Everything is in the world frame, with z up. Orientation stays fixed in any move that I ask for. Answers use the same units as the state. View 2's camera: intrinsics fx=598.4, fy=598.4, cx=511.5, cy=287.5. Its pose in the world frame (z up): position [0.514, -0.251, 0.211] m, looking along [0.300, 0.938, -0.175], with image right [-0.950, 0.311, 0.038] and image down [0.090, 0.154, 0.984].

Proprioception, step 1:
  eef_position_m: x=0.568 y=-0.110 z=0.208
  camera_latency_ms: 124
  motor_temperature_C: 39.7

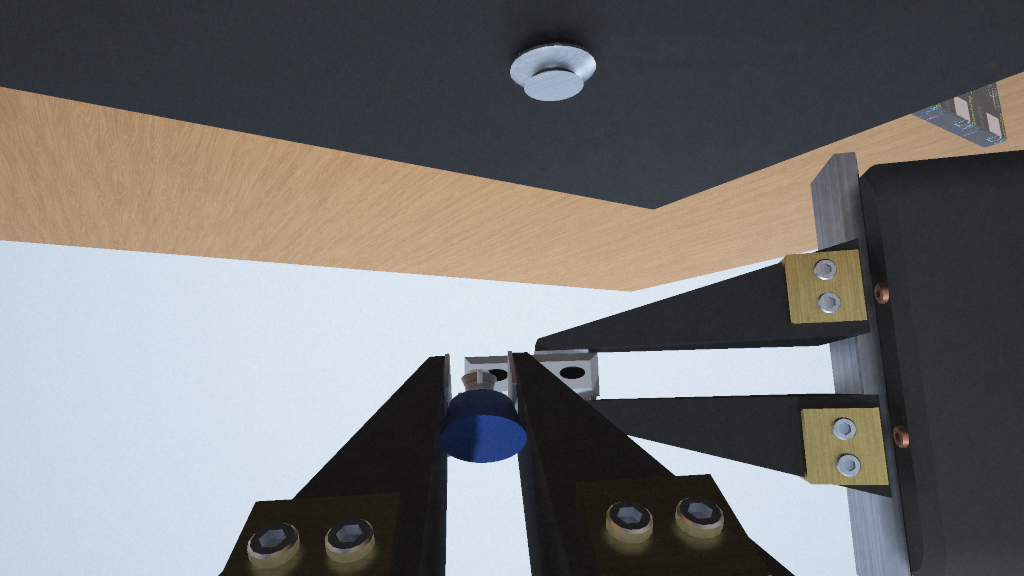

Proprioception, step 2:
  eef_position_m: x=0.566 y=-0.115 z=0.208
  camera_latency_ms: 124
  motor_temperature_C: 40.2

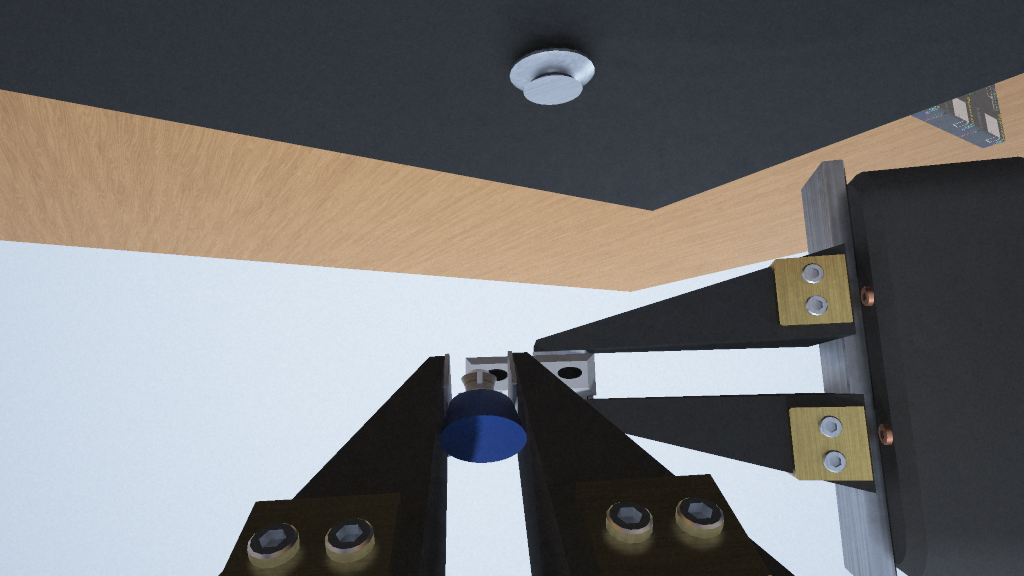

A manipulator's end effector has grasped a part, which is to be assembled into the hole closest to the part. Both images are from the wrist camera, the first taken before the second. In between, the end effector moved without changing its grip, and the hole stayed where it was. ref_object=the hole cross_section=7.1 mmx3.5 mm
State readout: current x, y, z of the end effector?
x=0.566 y=-0.115 z=0.208

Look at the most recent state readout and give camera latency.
124 ms
